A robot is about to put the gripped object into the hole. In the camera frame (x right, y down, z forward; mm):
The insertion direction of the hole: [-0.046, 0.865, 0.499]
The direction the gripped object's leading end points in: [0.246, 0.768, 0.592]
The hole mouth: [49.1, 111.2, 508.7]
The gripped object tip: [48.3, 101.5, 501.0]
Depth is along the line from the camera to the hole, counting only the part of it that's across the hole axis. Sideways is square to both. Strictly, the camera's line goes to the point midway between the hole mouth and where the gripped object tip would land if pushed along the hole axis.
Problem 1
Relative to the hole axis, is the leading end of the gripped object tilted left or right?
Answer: right
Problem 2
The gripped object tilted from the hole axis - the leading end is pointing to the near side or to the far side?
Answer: far side
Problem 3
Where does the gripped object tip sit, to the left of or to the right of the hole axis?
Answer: left
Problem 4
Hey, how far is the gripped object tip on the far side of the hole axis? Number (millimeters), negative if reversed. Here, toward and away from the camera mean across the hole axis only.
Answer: -2.0
